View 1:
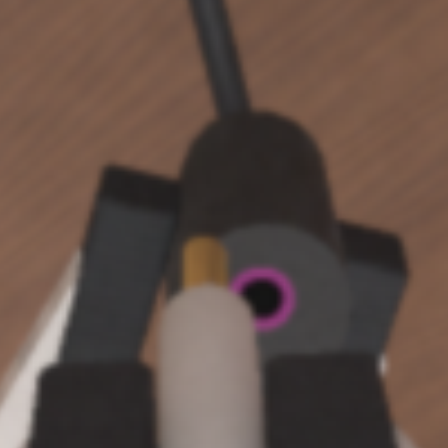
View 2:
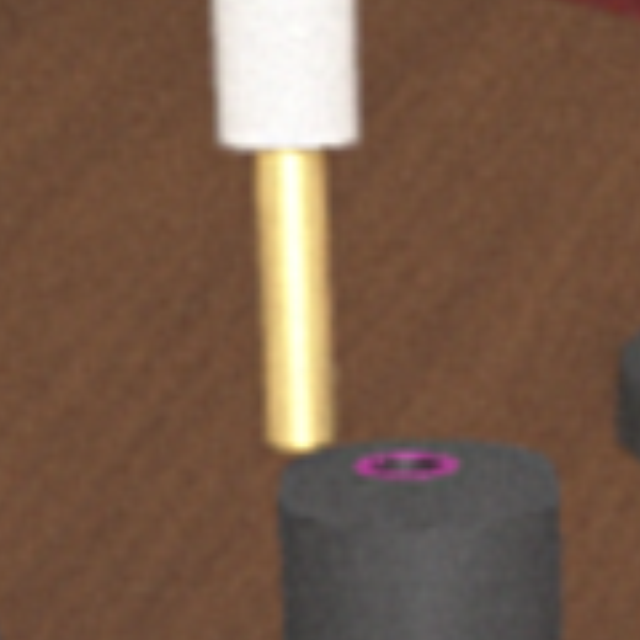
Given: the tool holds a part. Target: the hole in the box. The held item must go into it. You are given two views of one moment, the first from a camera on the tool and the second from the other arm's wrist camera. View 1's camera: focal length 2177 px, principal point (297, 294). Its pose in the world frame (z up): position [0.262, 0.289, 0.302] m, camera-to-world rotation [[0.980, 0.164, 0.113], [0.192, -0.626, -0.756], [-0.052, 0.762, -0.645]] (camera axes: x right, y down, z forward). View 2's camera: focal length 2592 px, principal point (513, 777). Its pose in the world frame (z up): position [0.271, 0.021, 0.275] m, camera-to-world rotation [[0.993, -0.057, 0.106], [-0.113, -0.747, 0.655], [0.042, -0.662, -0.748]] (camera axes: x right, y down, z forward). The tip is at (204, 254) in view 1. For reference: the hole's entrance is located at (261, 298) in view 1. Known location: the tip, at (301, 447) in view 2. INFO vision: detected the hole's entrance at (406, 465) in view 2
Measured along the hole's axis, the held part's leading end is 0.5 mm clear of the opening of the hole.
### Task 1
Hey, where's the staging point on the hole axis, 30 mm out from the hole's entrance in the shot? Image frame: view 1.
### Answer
(275, 435)
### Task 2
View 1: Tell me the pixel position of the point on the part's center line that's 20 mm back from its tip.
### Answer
(207, 338)
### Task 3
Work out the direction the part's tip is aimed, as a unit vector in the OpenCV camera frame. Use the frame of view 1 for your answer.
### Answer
[-0.05, -0.36, 0.93]
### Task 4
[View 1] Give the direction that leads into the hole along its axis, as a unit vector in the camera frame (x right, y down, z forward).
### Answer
[-0.05, -0.36, 0.93]
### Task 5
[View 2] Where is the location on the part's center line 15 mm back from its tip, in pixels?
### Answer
(291, 192)
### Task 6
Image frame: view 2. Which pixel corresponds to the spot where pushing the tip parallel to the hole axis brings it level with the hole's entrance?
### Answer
(301, 456)
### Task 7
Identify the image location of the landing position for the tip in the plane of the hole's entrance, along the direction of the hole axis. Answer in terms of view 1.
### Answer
(204, 252)
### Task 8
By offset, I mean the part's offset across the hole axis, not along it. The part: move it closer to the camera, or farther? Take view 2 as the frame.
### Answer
Closer
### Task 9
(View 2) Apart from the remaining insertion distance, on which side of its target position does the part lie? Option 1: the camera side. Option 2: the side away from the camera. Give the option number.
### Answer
2
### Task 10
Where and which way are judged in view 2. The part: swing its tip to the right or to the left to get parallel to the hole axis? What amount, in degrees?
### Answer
0°
